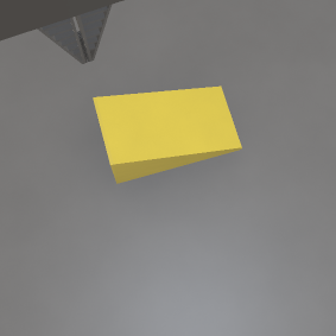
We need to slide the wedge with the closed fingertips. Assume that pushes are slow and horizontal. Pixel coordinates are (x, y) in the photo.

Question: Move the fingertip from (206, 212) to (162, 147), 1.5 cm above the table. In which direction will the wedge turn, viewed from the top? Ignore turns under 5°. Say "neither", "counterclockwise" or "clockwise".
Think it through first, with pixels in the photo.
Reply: In the photo, it goes mostly up.
The center of mass is at (152, 132).
The push's line passes through the center of mass.
Pushing up, through the center of mass, slides it with almost no turn.
Answer: neither
